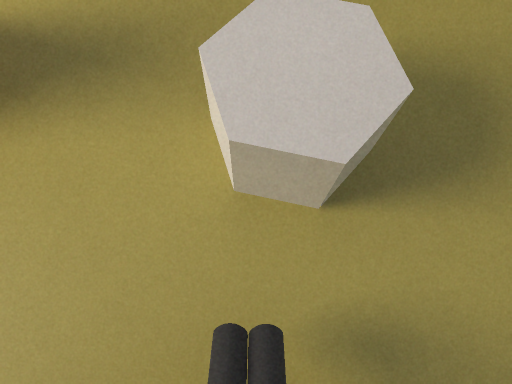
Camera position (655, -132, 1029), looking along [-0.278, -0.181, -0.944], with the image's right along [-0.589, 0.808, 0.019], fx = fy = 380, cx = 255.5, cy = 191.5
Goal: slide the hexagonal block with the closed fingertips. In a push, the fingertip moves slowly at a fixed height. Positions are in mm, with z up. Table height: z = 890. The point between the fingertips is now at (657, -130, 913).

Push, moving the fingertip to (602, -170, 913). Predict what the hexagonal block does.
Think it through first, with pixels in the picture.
The push goes from (248, 335) to (249, 126).
In the picture, it goes mostly up.
The center of mass is at (296, 106).
The push's line passes left of the center of mass.
Pushing up, left of the center of mass, turns it clockwise.
Answer: It slides, and turns clockwise by about 15° (seen from above).
